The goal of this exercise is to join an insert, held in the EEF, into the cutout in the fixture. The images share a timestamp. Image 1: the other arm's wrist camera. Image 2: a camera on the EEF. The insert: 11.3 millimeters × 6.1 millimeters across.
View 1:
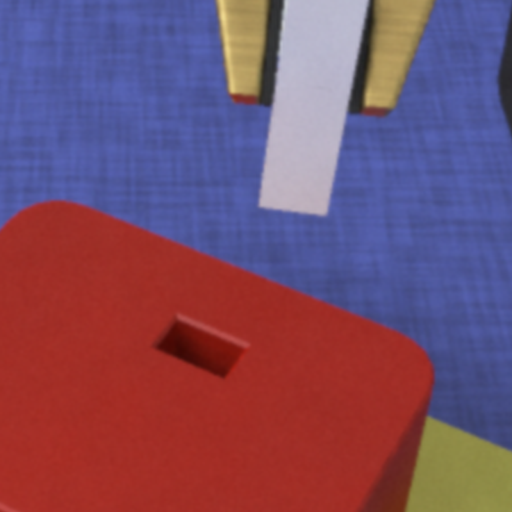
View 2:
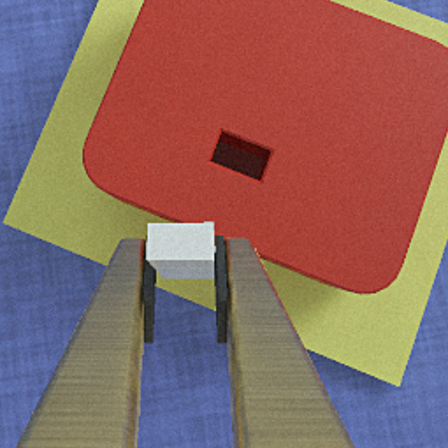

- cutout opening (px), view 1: (200, 345)
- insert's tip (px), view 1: (293, 197)
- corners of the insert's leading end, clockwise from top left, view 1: (262, 180), (328, 188), (326, 215), (258, 206)
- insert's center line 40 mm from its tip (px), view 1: (323, 19)
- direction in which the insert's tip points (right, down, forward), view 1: [0.00, 0.63, 0.78]
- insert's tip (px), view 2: (189, 264)
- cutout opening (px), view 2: (241, 155)
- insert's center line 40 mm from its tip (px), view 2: (182, 246)
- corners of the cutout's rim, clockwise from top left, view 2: (221, 130), (272, 150), (260, 181), (210, 161)
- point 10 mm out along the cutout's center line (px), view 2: (243, 152)
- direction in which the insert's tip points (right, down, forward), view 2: [0.04, 0.32, 0.95]
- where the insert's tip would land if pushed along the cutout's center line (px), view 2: (189, 263)
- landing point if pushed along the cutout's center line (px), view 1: (288, 249)

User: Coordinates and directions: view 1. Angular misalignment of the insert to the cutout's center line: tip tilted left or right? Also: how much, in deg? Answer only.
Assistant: left, 2°

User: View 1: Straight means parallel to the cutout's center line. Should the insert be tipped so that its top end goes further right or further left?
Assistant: left

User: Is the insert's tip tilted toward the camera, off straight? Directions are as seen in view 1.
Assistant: No.

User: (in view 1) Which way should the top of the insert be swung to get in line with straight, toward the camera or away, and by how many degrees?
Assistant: Away from the camera, 6°

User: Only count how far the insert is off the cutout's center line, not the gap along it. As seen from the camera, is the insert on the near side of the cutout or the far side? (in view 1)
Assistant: far

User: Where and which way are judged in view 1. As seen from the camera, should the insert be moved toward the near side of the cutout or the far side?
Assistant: near

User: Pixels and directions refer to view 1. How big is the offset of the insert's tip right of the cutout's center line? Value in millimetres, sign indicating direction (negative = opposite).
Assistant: 13

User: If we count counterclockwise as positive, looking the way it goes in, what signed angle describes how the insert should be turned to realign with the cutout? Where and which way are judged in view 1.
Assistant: -22°
